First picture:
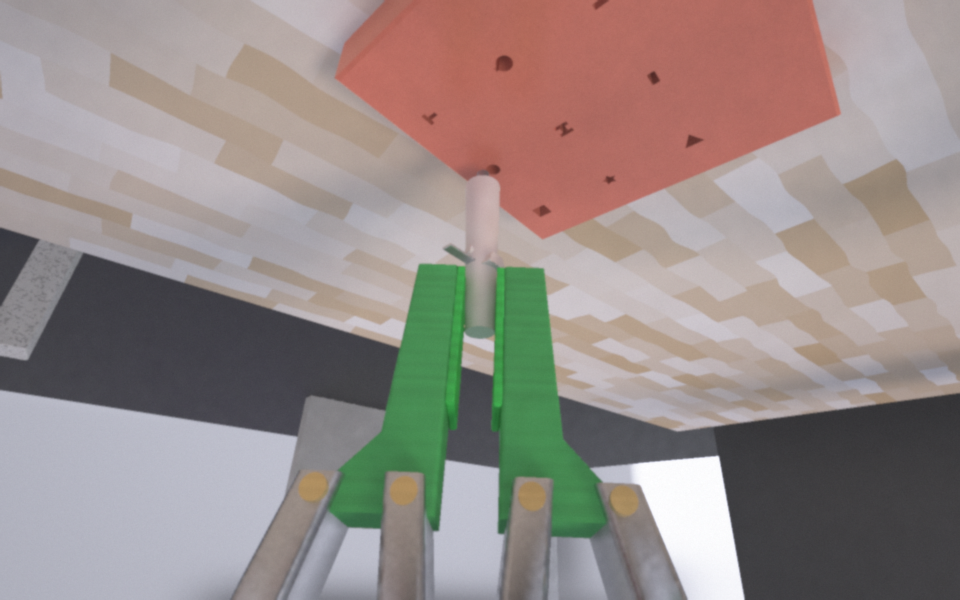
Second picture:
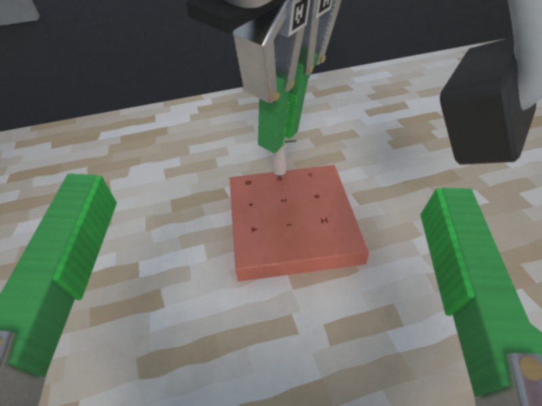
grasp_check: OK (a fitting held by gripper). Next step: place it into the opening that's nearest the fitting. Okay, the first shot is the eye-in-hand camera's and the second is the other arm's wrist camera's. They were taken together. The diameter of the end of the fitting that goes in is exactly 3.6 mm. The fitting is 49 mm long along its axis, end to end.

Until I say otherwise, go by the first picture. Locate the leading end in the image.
(483, 173)
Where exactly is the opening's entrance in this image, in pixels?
(493, 169)
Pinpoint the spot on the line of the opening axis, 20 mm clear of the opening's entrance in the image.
(490, 228)
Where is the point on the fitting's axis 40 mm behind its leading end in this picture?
(480, 296)
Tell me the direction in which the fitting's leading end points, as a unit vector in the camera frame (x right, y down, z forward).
[0.01, -0.87, 0.50]
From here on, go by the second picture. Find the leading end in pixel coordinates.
(279, 175)
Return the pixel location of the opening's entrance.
(279, 178)
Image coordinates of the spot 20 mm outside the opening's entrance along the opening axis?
(278, 158)
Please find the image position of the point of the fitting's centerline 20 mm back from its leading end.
(279, 155)
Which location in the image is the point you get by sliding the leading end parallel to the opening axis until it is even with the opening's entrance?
(279, 176)
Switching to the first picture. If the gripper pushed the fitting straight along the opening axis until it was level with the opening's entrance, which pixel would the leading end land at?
(483, 173)
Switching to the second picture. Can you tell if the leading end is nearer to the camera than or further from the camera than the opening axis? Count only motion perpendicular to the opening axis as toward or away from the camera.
further
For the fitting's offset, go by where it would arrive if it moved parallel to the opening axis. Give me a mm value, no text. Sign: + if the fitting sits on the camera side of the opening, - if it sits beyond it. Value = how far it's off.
-3
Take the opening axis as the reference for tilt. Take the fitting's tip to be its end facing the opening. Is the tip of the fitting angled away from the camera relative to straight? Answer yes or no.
yes
